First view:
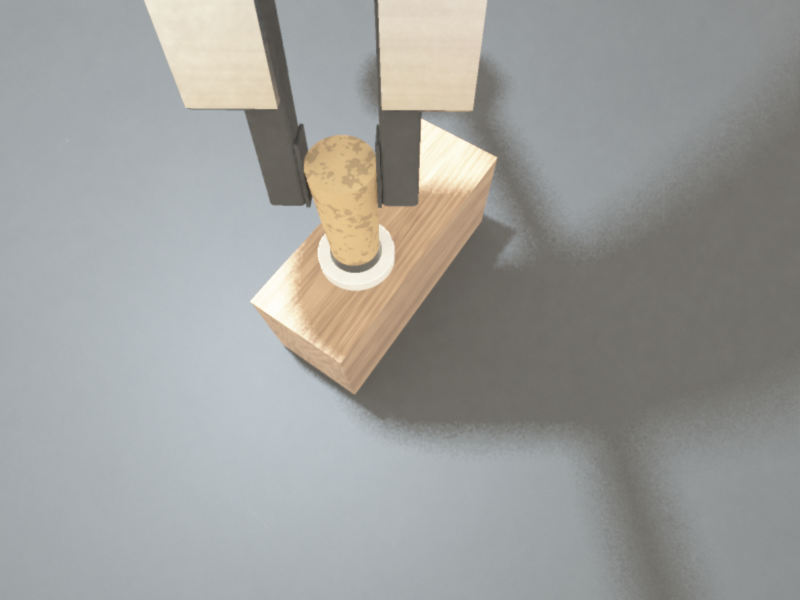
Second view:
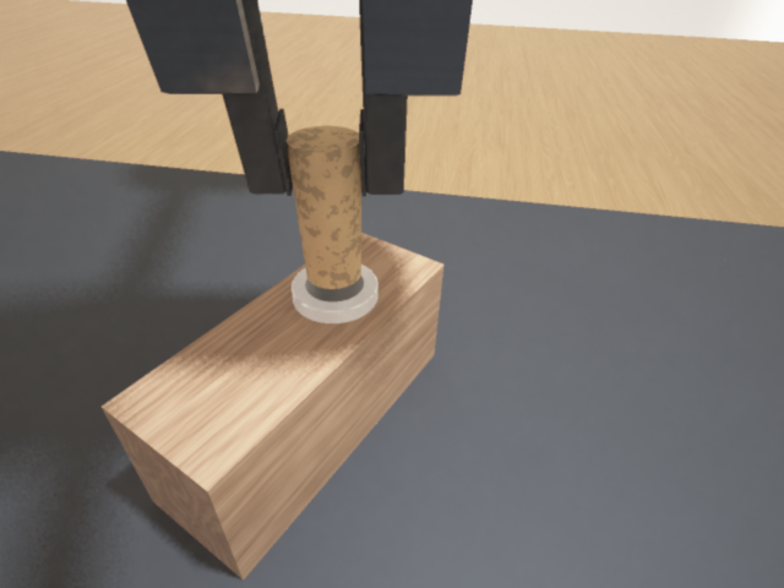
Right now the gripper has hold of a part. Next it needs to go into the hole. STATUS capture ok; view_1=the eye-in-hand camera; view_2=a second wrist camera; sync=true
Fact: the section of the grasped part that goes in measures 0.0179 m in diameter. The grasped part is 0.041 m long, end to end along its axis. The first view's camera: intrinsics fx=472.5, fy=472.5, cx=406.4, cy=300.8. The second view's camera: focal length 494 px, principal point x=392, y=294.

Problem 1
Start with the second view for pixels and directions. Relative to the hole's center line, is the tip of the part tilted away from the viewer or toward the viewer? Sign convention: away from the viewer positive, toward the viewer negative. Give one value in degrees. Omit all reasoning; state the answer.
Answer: -1.3

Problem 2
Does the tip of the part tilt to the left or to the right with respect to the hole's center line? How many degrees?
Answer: right, 0.6°
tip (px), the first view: x=354, y=243
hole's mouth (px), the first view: x=356, y=249
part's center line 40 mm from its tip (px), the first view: x=341, y=167
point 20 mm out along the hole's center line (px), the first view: x=349, y=217
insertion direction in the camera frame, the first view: [0.00, 0.41, 0.91]
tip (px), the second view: x=334, y=272
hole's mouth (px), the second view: x=334, y=283
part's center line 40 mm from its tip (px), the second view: x=324, y=144
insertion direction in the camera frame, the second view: [-0.02, 0.78, 0.63]
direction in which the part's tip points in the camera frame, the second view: [-0.01, 0.79, 0.61]
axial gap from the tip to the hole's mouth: 4.2 mm
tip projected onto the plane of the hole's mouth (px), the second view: x=334, y=283
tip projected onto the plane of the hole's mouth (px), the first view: x=356, y=250

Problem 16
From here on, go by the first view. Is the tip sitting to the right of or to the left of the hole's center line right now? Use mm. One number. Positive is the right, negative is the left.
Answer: 0.0
